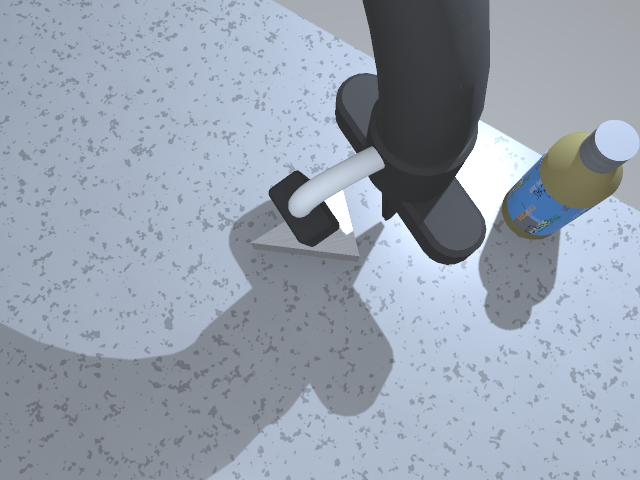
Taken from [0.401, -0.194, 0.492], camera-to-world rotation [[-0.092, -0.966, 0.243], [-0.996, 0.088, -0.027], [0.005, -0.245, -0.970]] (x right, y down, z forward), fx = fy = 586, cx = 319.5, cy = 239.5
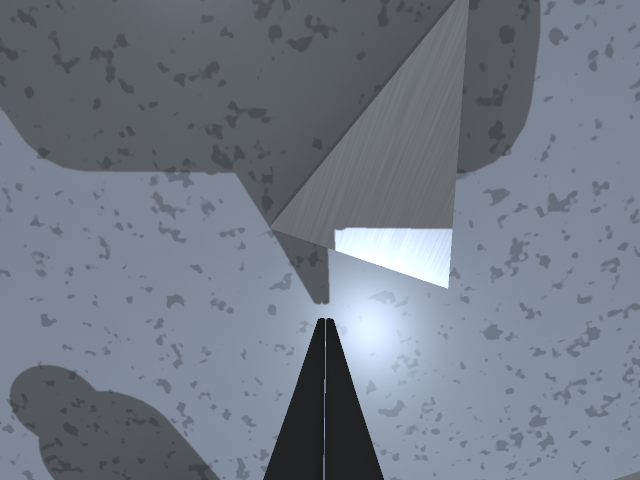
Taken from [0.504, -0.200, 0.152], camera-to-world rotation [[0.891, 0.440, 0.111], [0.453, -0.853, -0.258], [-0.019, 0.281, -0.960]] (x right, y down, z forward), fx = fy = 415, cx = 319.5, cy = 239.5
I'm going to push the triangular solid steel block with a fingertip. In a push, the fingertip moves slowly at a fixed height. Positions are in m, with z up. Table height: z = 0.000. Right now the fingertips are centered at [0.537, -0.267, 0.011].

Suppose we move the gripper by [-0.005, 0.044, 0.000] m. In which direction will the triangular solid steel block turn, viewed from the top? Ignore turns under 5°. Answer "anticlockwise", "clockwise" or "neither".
neither
